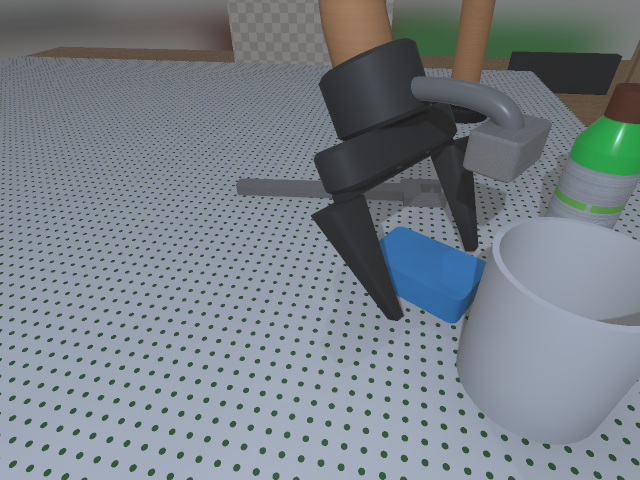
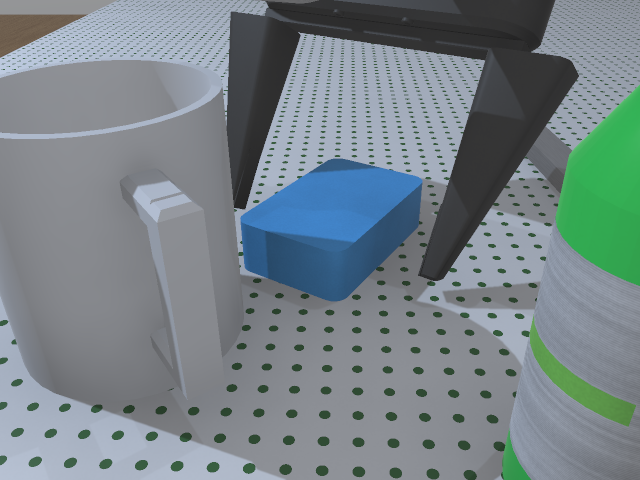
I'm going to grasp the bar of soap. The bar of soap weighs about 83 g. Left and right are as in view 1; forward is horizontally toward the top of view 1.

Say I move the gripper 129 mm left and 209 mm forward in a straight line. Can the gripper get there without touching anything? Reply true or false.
false
